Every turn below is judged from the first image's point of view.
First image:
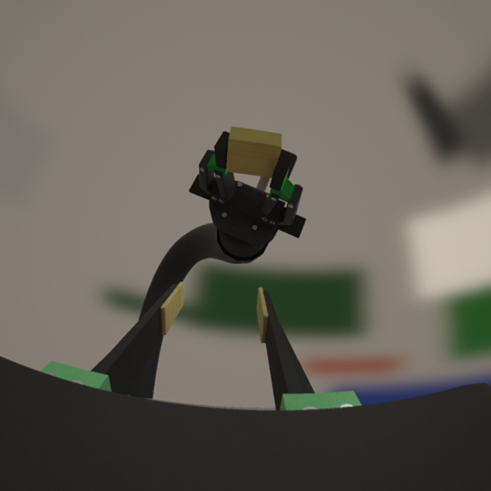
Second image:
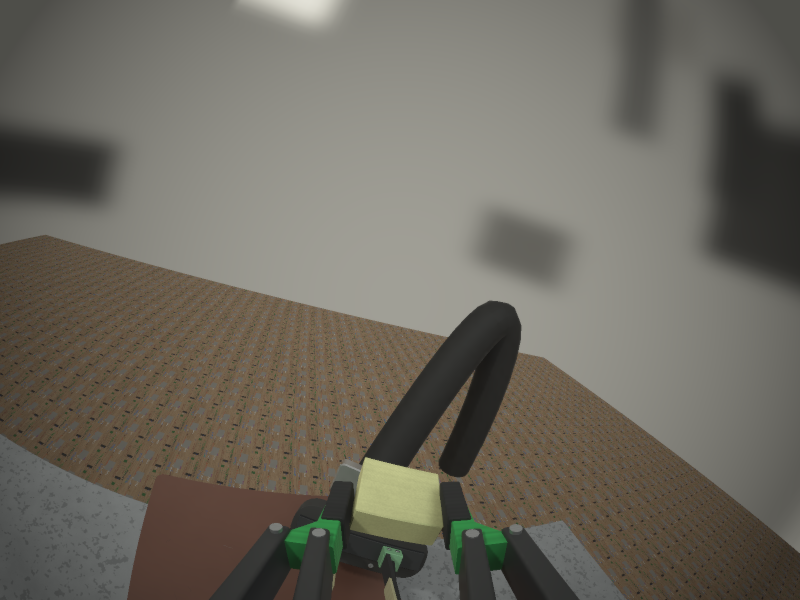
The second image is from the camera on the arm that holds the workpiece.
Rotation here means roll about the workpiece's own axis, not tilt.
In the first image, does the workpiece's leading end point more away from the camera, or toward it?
Toward
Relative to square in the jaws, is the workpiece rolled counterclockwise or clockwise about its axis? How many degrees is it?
Counterclockwise, 17°
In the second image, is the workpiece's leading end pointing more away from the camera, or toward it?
Away
